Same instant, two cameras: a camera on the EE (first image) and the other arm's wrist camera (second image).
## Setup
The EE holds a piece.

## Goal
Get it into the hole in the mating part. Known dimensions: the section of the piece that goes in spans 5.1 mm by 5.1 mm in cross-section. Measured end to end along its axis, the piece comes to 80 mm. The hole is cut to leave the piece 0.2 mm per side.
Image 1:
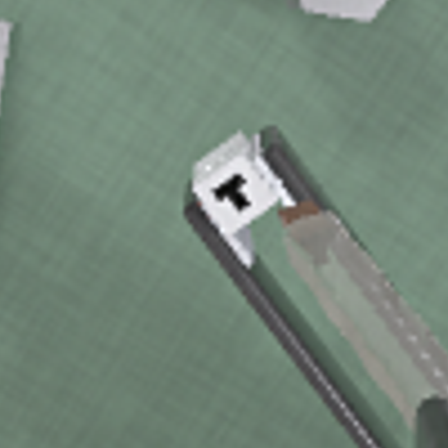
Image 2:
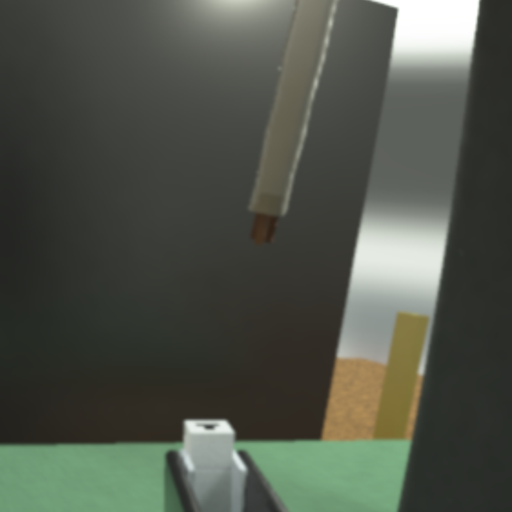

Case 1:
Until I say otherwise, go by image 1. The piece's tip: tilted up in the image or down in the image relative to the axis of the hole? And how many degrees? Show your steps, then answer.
Tip at [296, 219]
30 mm back along its center line: [368, 311]
If it were straight, that would be at [306, 272]
The difference has a component of 42.2 px down in the image
At about 7.74 px/mm, that's 42.2 / 7.74 = 5.5 mm
Its back end leans asin(5.5 / 30) = 11° that way, so its tip points up in the image
Answer: up, 11 degrees
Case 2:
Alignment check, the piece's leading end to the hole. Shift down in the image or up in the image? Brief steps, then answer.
Tip at [296, 219], hole at [235, 195]
Gap along the axis ≈ 44.7 mm
Pushed straight in, it lands at [286, 161]
Its miss has a component of 33.8 px up in the image
Scale that way ≈ 5.81 px/mm
Offset = 33.8 / 5.81 = 5.8 mm
Answer: down
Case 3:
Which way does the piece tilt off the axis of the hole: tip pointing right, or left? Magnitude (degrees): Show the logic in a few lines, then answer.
Tip at [296, 219]
30 mm back along its center line: [368, 311]
If it were straight, that would be at [306, 272]
The difference has a component of 64.7 px right
At about 8.05 px/mm, that's 64.7 / 8.05 = 8.0 mm
Its back end leans asin(8.0 / 30) = 15° that way, so its tip points left
Answer: left, 15 degrees
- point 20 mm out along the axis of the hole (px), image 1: [235, 220]
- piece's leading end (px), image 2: [259, 241]
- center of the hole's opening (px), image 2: [208, 426]
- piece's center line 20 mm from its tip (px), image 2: [280, 153]
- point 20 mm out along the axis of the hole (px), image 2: [211, 346]
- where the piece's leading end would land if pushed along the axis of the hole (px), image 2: [251, 427]
